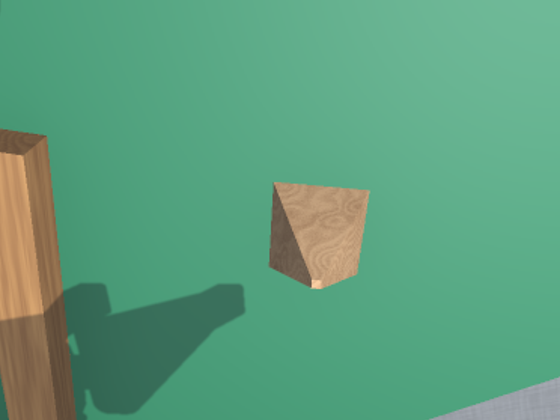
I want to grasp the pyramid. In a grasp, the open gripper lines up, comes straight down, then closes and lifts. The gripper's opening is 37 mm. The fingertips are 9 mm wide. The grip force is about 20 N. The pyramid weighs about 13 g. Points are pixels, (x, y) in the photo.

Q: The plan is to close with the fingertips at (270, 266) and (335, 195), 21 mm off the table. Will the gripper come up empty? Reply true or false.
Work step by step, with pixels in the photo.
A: Way in: clear.
The fingers overlap it by 15 mm from their tips.
They meet a corner or a slope.
That's too steep for friction to hold.
Answer: true
